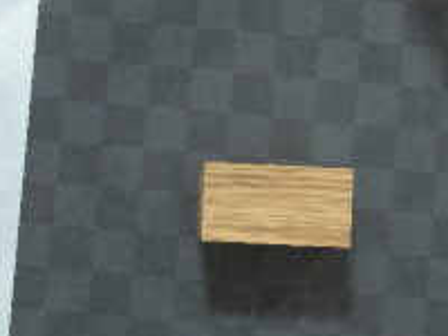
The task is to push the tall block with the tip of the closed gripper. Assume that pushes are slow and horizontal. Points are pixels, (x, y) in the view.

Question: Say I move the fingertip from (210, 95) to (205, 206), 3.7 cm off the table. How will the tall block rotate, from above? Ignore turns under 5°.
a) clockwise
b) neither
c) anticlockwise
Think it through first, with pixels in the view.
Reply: In the view, it goes mostly down.
The center of mass is at (271, 203).
The push's line passes left of the center of mass.
Pushing down, left of the center of mass, turns it counterclockwise.
Answer: c
